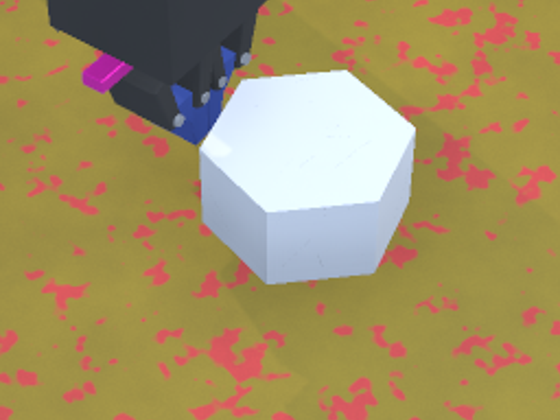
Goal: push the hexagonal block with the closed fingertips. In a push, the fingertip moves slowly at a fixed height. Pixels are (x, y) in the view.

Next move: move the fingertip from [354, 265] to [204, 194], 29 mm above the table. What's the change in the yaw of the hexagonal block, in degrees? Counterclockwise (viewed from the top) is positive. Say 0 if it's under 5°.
-34
